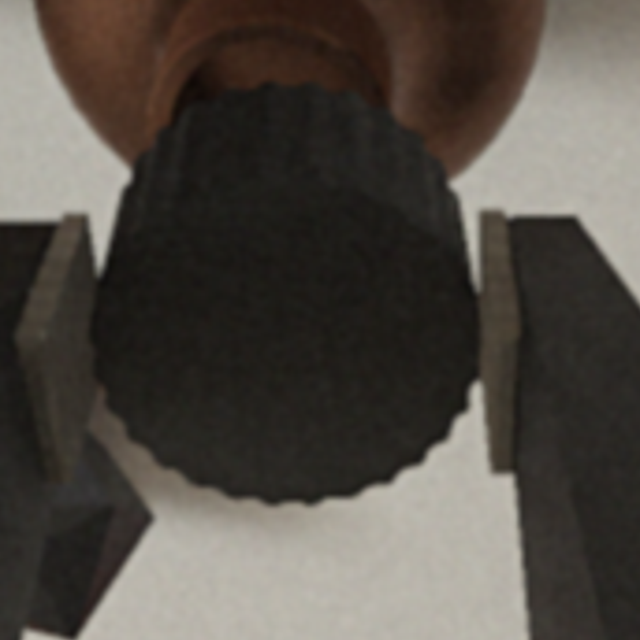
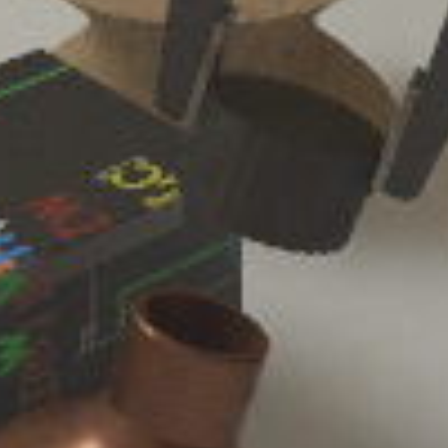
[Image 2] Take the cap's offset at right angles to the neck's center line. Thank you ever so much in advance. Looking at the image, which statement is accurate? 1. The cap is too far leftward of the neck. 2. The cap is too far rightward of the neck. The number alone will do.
2
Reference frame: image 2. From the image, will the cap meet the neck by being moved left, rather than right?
Yes
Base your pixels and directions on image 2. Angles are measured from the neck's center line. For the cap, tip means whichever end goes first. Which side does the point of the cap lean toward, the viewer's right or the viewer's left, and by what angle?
The viewer's left, 2°
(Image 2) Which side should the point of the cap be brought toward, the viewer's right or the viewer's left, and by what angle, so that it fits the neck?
The viewer's right, 2°
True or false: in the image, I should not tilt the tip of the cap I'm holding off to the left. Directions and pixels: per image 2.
True
